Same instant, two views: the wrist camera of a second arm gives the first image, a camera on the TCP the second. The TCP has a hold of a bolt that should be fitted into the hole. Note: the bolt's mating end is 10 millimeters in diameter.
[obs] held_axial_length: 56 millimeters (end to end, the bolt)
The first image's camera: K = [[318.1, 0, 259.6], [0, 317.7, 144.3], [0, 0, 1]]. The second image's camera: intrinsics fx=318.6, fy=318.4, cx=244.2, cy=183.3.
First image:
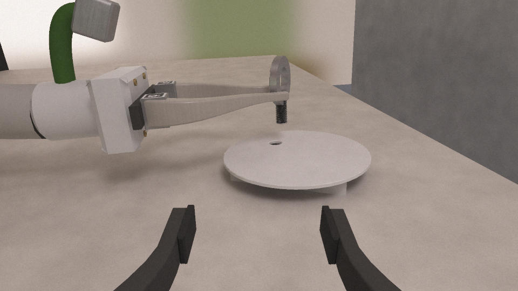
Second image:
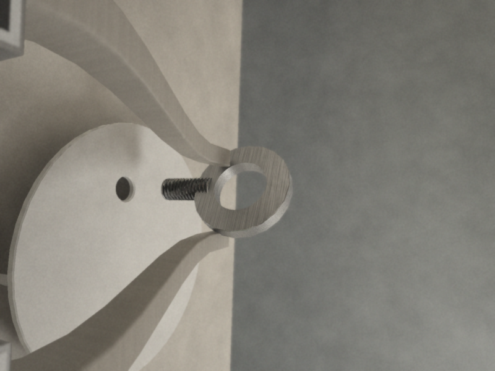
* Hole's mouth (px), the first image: (275, 142)
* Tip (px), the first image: (281, 122)
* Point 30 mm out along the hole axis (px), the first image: (274, 109)
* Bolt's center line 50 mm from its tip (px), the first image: (280, 63)
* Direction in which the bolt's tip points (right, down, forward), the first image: [0.05, 0.94, 0.34]
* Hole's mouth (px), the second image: (125, 188)
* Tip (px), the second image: (167, 189)
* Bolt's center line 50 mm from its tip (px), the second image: (275, 189)
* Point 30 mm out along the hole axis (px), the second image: (183, 188)
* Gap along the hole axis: 17.8 mm
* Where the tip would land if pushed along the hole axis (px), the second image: (135, 189)
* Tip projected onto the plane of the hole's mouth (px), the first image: (282, 141)
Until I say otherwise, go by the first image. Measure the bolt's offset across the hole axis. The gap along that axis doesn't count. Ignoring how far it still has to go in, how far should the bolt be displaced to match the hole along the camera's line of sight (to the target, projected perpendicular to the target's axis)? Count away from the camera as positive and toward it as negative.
-1.0 mm
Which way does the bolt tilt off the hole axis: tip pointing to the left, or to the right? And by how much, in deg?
0.0°
